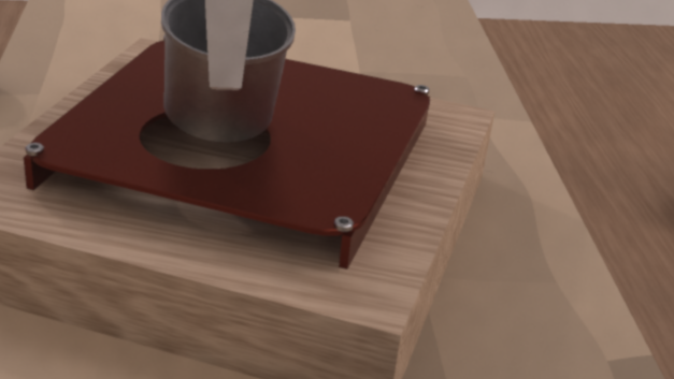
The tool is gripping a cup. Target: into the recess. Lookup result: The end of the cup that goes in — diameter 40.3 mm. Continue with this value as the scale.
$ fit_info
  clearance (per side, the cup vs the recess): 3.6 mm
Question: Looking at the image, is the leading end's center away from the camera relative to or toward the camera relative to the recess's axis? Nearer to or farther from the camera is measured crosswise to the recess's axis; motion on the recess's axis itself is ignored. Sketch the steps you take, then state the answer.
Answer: Leading end at [218, 107], recess at [205, 136]
Gap along the axis ≈ 5.3 mm
Pushed straight in, it lands at [218, 120]
Its miss has a component of 15.8 px away from the camera
Scale that way ≈ 1.27 px/mm
Offset = 15.8 / 1.27 = 12.4 mm
Answer: Away
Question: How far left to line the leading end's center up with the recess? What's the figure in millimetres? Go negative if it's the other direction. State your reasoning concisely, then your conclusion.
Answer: Leading end at [218, 107], recess at [205, 136]
Gap along the axis ≈ 5.3 mm
Pushed straight in, it lands at [218, 120]
Its miss has a component of 12.6 px right
Scale that way ≈ 2.74 px/mm
Offset = 12.6 / 2.74 = 4.6 mm
Answer: 4.6
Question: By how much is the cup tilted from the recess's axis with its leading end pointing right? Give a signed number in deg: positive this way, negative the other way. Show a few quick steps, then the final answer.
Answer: Leading end at [218, 107]
10 mm back along its center line: [221, 85]
If it were straight, that would be at [219, 83]
The difference has a component of 2.0 px right
At about 2.77 px/mm, that's 2.0 / 2.77 = 0.7 mm
Its back end leans asin(0.7 / 10) = 4° that way, so its leading end points left
Answer: -4
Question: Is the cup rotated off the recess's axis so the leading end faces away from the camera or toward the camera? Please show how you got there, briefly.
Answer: Leading end at [218, 107]
10 mm back along its center line: [221, 85]
If it were straight, that would be at [219, 83]
The difference has a component of 2.0 px toward the camera
At about 1.19 px/mm, that's 2.0 / 1.19 = 1.7 mm
Its back end leans asin(1.7 / 10) = 10° that way, so its leading end points away from the camera
Answer: Away
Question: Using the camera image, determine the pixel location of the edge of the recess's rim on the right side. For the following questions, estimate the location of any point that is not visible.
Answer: [270, 138]
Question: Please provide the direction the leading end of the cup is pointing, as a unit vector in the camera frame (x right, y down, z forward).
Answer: [-0.15, 0.70, 0.69]
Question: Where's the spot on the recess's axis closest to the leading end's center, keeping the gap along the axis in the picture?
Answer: [205, 123]
